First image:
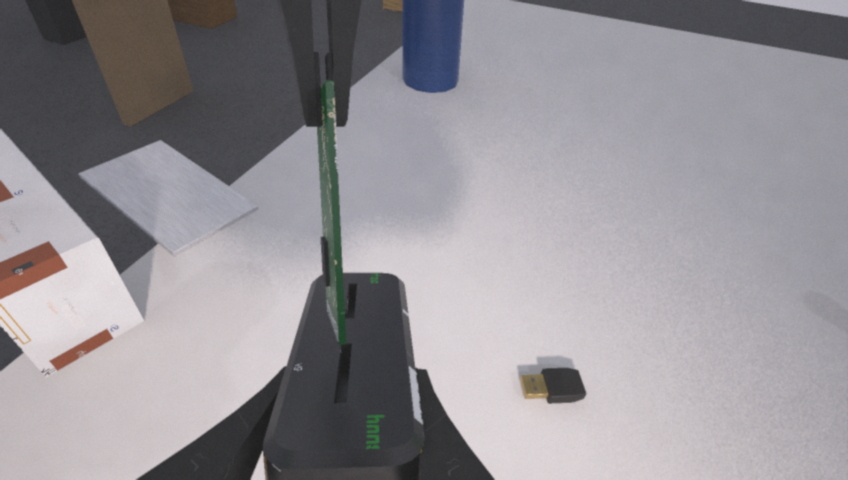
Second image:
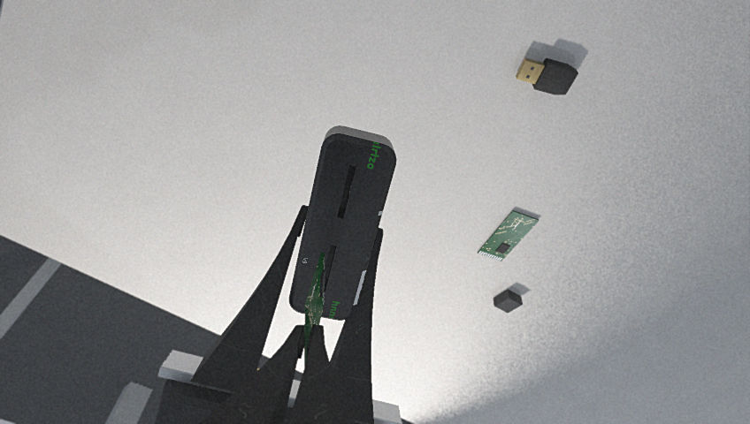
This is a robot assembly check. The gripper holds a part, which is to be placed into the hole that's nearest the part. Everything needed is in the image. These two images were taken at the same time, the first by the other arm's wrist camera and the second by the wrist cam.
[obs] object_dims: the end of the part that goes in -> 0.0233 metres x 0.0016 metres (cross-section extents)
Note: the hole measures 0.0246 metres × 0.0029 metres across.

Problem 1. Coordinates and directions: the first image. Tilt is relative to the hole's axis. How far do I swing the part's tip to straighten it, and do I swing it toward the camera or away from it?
9°, away from the camera

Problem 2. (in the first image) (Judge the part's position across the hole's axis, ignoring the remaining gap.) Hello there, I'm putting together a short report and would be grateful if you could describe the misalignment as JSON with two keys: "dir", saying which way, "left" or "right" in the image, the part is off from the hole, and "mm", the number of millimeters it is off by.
{"dir": "left", "mm": 1.7}

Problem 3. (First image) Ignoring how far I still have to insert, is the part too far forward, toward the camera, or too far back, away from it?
It's too far back.

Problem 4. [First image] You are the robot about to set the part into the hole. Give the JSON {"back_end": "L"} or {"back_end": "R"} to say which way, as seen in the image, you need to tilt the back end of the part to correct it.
{"back_end": "R"}

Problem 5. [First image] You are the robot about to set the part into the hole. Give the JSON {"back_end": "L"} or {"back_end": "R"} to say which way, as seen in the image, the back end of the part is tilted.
{"back_end": "L"}

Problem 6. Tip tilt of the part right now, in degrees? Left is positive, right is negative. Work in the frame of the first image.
-2°

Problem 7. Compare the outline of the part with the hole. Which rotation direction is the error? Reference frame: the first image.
Counterclockwise

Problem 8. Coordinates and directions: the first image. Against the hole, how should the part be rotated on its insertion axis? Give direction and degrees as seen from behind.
Clockwise 12°
